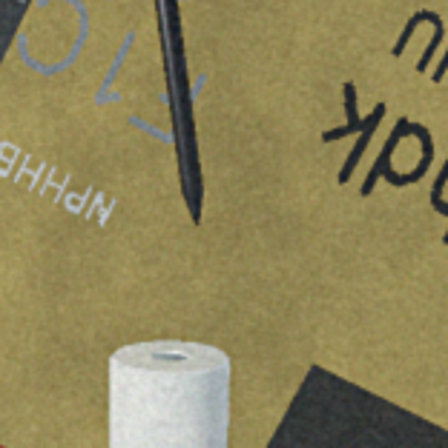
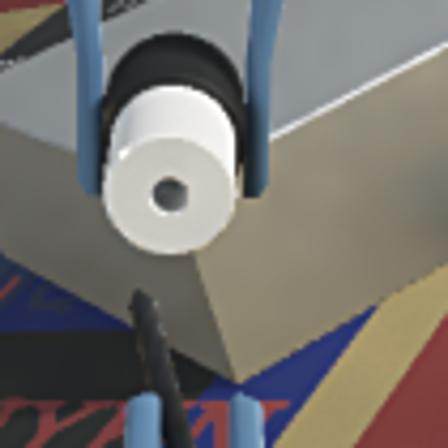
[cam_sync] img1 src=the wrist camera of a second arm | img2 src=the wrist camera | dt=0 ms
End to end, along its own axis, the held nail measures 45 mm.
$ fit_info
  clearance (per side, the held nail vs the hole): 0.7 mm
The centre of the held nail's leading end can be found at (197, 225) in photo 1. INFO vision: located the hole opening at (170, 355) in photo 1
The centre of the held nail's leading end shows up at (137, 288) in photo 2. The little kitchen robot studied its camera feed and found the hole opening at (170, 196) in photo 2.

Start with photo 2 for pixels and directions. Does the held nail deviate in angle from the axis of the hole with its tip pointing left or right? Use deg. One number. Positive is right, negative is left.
-9.0
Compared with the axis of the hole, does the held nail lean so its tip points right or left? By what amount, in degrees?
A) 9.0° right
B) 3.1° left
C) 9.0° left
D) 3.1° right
C
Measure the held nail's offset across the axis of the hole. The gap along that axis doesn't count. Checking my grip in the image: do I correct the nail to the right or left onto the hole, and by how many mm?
Right, 3.1 mm
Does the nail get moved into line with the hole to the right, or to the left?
right
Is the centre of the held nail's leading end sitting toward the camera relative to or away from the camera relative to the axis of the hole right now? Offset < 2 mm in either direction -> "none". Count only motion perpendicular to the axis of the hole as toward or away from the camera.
away
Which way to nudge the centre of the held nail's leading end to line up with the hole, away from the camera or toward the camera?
toward
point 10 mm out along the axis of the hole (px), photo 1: (171, 282)
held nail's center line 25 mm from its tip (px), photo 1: (170, 30)
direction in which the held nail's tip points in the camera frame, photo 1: [0.14, 0.94, 0.30]
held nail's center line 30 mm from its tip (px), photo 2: (174, 425)
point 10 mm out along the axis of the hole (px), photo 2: (168, 231)
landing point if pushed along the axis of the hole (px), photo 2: (142, 226)
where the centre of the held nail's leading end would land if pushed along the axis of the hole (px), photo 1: (194, 348)
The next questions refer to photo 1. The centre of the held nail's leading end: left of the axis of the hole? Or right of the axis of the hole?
right
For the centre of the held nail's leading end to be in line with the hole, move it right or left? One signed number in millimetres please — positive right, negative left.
-3.3
